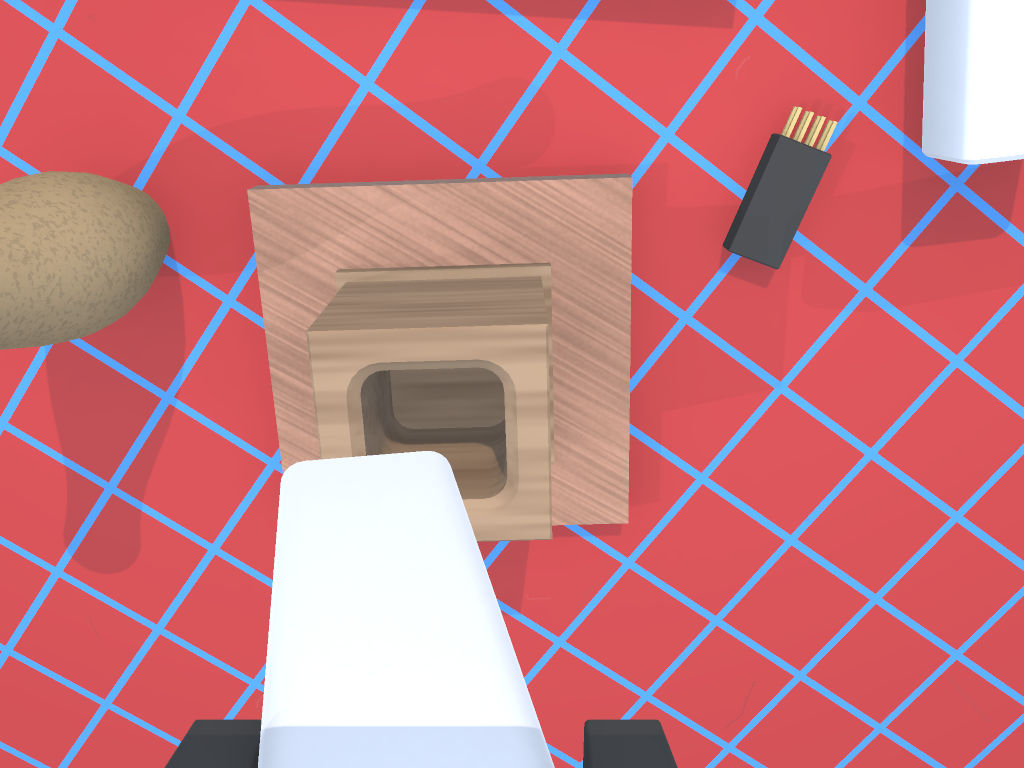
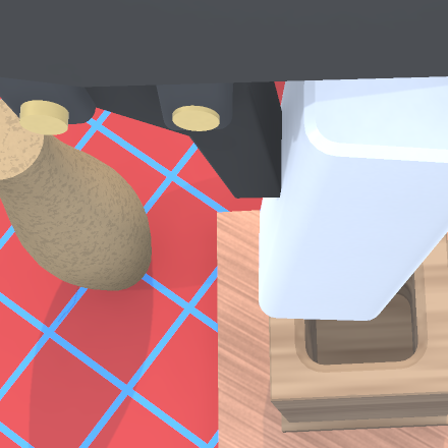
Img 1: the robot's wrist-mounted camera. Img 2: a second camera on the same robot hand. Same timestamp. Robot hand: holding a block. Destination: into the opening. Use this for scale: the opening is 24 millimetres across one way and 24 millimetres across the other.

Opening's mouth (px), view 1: [434, 440]
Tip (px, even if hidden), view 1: [370, 528]
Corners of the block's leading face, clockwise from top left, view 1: [287, 466], [442, 453], [446, 585], [299, 601]
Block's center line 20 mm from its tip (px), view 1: [380, 611]
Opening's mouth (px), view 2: [359, 306]
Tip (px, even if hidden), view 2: [320, 260]
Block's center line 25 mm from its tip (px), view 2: [341, 213]
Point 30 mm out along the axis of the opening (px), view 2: [354, 264]
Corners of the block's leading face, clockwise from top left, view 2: [265, 204], [374, 210], [376, 317], [263, 313]
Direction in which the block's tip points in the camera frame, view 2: [-0.16, 0.20, 0.97]
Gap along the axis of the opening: 31.5 mm
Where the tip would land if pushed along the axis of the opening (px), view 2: [331, 304]
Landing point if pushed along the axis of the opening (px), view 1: [398, 438]

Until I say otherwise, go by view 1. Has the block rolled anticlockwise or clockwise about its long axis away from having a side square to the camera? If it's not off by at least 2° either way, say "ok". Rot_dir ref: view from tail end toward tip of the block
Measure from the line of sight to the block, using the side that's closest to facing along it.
Clockwise

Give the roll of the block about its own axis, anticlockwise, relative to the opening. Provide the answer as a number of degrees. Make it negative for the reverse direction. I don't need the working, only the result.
-2

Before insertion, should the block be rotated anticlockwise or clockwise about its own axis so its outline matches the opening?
Anticlockwise

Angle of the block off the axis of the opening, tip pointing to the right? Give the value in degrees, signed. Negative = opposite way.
-11

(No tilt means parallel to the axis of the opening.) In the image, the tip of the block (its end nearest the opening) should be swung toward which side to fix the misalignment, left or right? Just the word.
right

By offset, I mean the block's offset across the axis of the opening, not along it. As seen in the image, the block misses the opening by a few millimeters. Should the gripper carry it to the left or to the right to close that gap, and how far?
To the right, 5.9 mm
